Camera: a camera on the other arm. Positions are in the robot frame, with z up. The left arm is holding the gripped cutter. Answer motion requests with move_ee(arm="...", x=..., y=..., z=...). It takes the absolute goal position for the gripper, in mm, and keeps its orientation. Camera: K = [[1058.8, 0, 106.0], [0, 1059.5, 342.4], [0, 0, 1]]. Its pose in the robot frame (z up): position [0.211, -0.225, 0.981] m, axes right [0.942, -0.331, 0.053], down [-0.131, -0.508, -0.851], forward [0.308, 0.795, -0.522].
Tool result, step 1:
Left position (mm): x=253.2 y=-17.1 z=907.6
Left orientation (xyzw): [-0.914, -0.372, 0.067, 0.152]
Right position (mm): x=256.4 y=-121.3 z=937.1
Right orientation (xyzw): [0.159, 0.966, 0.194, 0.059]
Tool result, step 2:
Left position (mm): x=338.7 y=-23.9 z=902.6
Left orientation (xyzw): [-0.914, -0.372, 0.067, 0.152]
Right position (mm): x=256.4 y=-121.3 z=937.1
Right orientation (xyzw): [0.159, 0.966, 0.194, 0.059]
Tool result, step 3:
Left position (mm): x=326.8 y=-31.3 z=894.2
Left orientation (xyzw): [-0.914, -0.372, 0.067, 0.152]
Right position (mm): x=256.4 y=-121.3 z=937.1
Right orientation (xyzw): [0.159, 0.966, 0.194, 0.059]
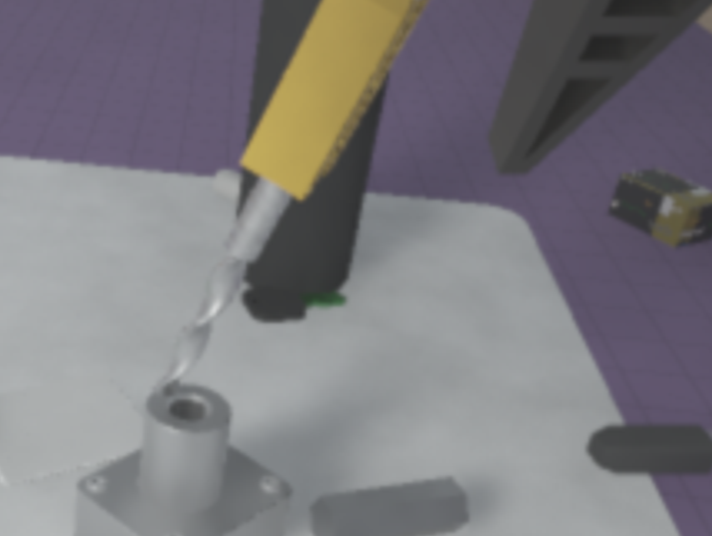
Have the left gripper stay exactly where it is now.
move_ee(arm="left", x=326.8, y=-31.3, z=894.2)
